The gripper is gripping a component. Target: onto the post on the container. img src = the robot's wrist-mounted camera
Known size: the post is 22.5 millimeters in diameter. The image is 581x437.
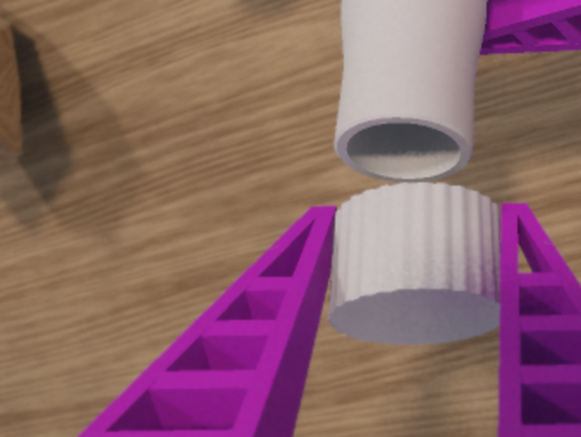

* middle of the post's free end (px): (404, 152)
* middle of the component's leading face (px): (419, 220)
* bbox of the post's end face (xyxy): [336, 117, 470, 182]
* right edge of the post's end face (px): (470, 156)
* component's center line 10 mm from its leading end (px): (418, 279)
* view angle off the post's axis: 61°
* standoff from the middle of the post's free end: 9.4 mm
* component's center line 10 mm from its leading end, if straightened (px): (415, 279)
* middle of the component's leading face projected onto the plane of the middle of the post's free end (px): (422, 168)

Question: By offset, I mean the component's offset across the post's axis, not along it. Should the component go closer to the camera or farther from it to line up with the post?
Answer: Closer

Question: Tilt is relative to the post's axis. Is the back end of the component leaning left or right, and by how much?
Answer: Right, 3°

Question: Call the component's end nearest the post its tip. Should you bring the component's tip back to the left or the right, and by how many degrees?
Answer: The right, 3°
